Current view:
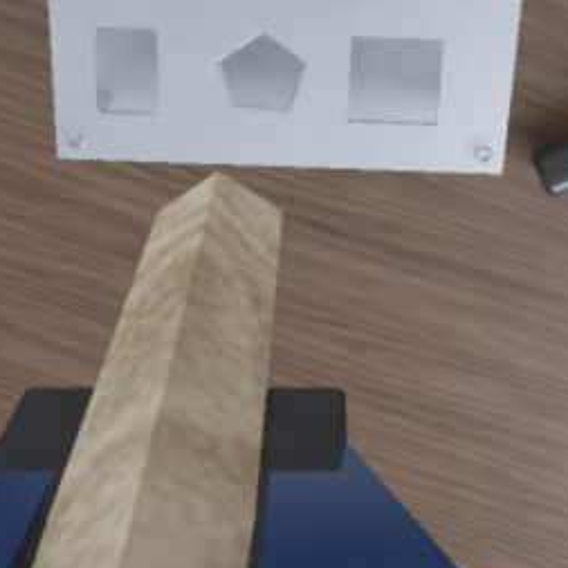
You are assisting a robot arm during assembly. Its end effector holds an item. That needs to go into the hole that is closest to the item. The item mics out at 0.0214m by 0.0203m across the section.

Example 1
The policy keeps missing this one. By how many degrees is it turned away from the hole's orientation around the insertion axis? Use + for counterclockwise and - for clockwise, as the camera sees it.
3°

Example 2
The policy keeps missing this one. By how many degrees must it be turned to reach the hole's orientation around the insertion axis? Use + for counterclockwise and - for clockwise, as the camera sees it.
-3°

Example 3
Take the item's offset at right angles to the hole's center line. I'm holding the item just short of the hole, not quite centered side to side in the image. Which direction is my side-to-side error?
Leftward.

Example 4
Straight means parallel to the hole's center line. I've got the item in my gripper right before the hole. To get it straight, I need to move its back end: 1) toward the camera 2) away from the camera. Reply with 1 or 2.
1

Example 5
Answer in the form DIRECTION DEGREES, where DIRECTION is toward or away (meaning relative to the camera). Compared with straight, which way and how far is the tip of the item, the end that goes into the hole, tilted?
toward 2
